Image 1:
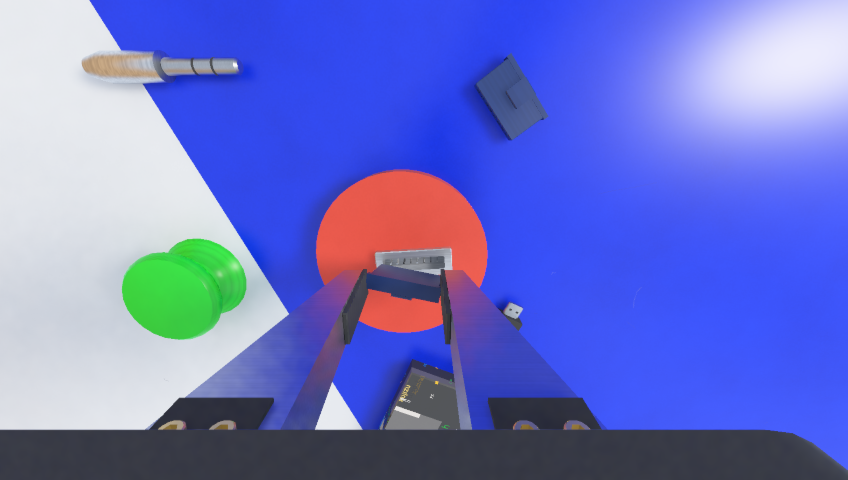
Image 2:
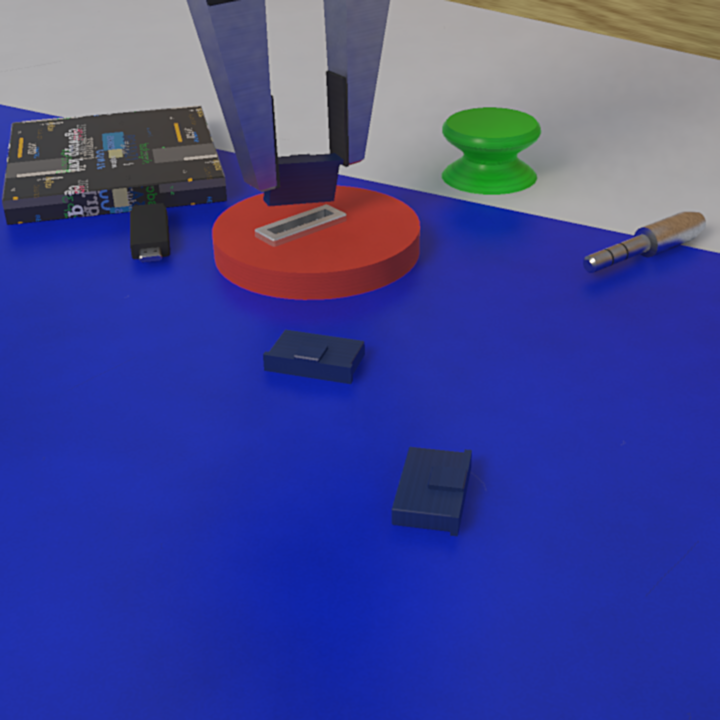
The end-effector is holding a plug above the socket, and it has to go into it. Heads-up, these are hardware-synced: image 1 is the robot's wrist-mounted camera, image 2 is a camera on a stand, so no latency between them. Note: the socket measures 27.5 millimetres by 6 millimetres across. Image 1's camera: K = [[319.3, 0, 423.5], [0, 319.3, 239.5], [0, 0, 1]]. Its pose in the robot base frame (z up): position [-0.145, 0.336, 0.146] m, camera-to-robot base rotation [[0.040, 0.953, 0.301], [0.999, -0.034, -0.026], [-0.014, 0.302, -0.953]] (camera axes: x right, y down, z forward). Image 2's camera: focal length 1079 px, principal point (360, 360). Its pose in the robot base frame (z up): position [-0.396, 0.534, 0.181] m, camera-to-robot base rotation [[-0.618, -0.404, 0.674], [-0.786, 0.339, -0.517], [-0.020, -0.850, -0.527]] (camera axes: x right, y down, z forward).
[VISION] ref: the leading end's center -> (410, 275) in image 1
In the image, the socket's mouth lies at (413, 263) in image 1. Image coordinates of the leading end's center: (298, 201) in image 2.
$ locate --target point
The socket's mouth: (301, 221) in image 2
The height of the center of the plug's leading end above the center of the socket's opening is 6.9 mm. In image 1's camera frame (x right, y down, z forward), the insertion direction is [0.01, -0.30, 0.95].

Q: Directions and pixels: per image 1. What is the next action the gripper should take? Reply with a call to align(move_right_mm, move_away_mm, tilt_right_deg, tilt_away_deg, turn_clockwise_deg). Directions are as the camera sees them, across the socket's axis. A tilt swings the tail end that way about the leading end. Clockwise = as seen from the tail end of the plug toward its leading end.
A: align(0.8, -2.7, 8, 7, -13)
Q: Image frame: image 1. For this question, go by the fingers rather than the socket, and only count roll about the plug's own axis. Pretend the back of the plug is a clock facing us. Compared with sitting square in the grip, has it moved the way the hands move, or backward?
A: It has moved the way the hands move, 9°.
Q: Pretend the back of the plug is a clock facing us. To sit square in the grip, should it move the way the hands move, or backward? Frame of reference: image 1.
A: It should move backward, 9°.
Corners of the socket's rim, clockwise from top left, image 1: (382, 259), (444, 255), (445, 268), (383, 271)
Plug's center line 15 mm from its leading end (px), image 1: (403, 286)
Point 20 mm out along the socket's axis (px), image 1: (411, 283)
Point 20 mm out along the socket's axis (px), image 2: (298, 170)
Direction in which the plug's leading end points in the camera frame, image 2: [-0.16, 0.82, 0.55]
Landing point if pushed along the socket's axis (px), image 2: (299, 218)
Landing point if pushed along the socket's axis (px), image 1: (411, 269)
